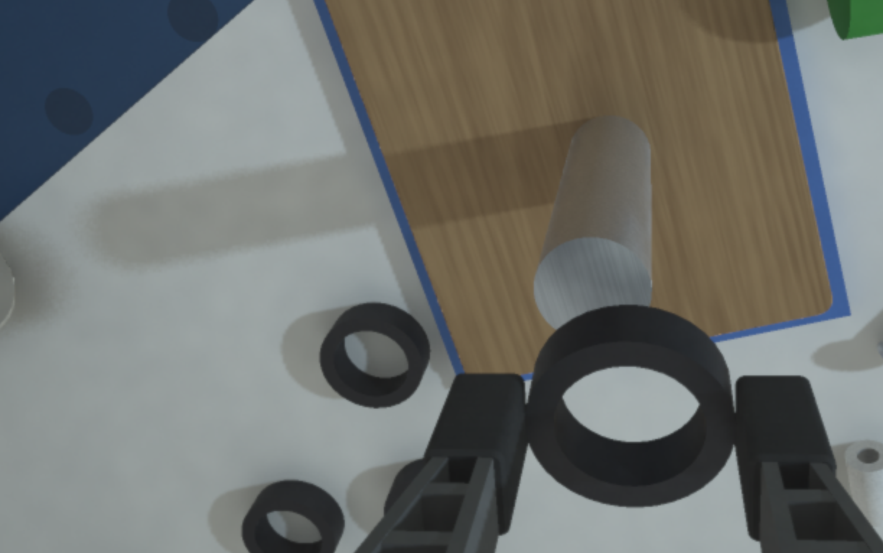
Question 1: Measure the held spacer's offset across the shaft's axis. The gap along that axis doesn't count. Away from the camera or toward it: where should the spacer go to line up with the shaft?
Toward it
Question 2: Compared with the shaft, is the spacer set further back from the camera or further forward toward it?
Further back
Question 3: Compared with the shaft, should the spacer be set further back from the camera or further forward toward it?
Further forward
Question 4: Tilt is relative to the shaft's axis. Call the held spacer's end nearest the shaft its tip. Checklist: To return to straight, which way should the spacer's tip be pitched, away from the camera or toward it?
The tip should be pitched 4° away from the camera.
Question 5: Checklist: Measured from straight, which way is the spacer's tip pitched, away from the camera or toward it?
The tip is pitched 4° toward the camera.
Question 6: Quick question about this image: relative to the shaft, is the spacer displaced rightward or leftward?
It's displaced rightward.
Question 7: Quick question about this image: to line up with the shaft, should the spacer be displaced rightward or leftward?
It should be displaced leftward.
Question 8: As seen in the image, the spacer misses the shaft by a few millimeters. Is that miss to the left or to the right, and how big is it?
To the right, 6.7 mm
